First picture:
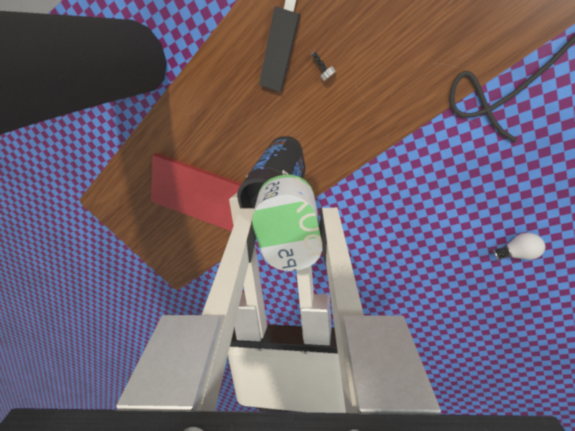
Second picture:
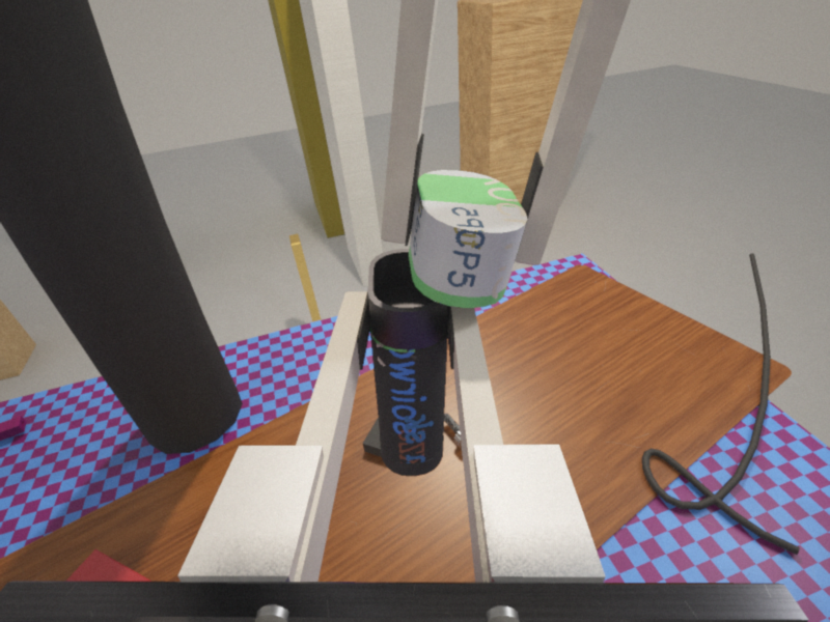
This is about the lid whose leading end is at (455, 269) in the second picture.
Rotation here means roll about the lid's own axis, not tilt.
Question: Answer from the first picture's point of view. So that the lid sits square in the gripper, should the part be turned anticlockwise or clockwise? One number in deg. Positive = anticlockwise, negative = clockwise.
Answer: -12
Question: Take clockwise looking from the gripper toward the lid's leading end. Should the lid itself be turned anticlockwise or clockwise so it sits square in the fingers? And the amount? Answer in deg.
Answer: 12 degrees clockwise
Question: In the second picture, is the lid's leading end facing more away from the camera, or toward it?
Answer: away
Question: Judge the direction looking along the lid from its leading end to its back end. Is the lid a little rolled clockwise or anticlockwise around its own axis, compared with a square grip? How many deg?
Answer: 12 degrees clockwise
